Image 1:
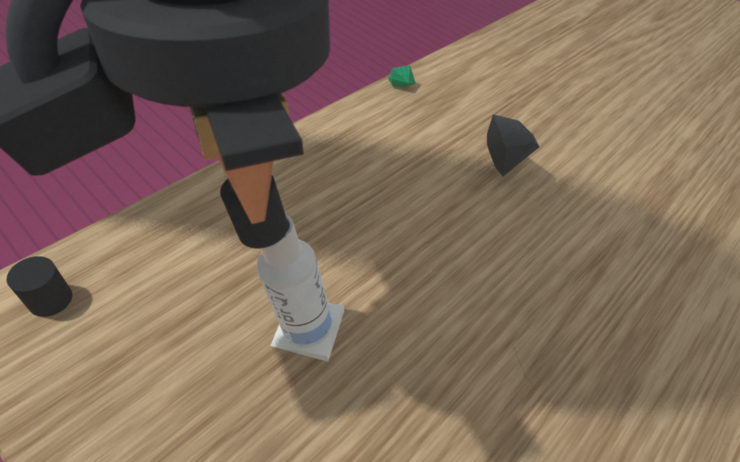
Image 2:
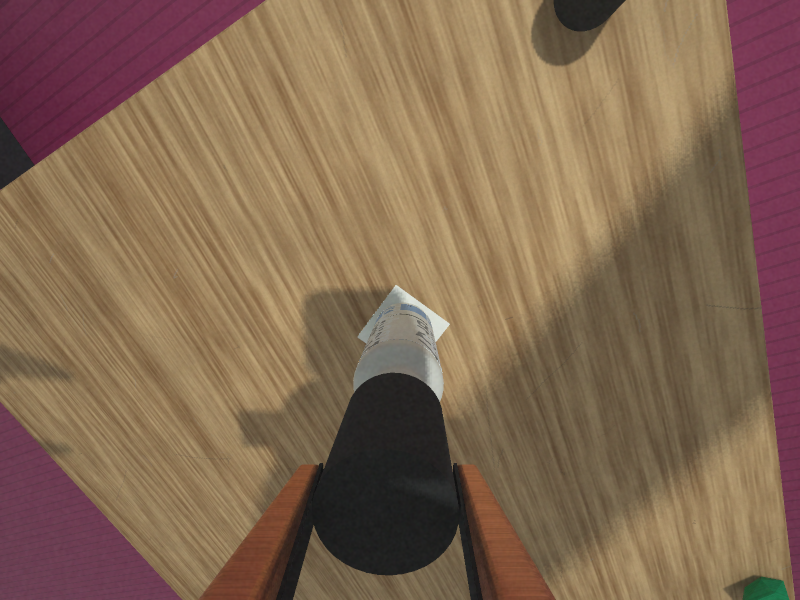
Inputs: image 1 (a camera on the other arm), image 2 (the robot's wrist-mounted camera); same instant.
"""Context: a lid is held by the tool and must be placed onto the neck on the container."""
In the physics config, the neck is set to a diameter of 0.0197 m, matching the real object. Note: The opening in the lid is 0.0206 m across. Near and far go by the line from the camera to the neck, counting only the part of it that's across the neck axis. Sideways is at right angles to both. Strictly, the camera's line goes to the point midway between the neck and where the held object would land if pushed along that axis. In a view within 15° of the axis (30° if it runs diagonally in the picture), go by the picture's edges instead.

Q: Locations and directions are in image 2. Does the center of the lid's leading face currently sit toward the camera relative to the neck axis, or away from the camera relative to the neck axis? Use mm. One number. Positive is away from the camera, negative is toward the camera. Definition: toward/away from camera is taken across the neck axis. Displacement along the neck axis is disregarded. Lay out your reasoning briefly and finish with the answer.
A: Image 2: leading end at (394,416), neck at (393,433)
Image 1: leading end at (263,229), neck at (274,227)
Let g be the gap along the axis, d the offset away from image 2's camera, and s the offset to the right in image 2
s ≈ -0.2 mm
In image 2 it looks -4.0 mm out along the axis: 0.57 g + 0.82 d = -4.0
In image 1 it looks 0.4 mm out along the axis: 0.71 g - 0.04 d + 0.7 s = 0.4
Solving: g = 0.5 mm, d = -5.2 mm
So: -5.2
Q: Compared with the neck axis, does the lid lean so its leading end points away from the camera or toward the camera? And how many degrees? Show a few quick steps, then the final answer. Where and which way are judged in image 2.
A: Leading end at (394,416)
20 mm back along its center line: (389,474)
If it were straight, that would be at (389,474)
The difference has a component of 0.0 px toward the camera
At about 4.39 px/mm, that's 0.0 / 4.39 = 0.0 mm
Its back end leans asin(0.0 / 20) = 0° that way
So: 0°
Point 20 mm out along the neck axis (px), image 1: (264,198)
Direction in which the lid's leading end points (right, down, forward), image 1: [0.09, 0.67, 0.74]
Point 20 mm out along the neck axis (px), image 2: (388,494)
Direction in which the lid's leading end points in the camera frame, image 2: [0.02, -0.18, 0.98]
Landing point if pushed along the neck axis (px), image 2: (394,415)
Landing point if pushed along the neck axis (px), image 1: (263,230)
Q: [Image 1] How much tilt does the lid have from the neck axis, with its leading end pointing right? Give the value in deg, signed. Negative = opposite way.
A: 0
